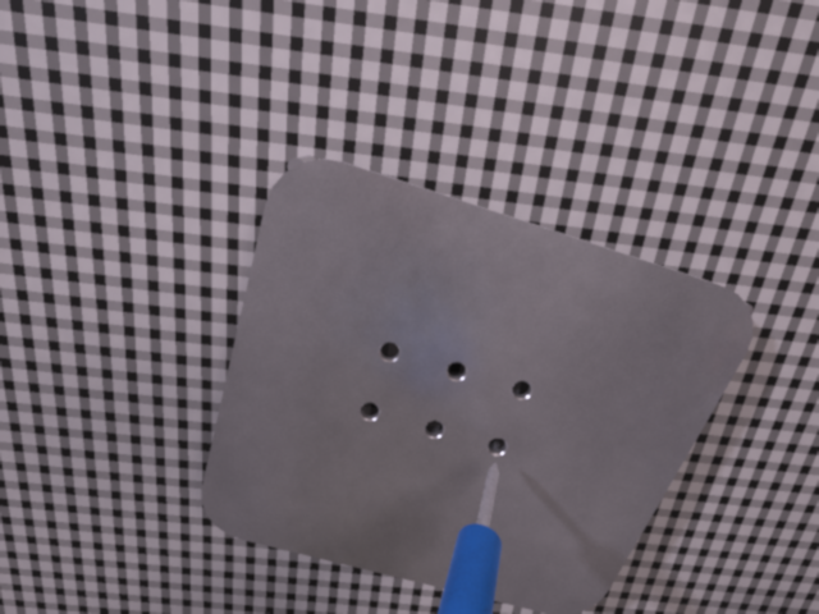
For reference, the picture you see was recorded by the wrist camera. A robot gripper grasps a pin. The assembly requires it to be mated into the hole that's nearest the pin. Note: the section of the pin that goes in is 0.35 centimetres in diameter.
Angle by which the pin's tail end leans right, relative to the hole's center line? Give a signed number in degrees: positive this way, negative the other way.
-16
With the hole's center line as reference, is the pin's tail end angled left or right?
Left
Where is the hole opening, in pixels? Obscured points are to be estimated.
(497, 447)
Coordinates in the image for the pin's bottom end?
(495, 462)
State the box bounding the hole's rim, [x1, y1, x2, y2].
[488, 439, 506, 454]
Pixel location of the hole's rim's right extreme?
(506, 444)
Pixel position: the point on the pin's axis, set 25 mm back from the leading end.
(484, 515)
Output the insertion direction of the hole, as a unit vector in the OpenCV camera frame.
[0.00, -0.32, 0.95]
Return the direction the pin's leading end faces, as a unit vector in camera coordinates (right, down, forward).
[0.27, -0.31, 0.91]
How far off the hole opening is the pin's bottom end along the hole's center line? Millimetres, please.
9 mm
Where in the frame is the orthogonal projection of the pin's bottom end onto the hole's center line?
(501, 462)
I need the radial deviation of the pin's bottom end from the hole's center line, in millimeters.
2
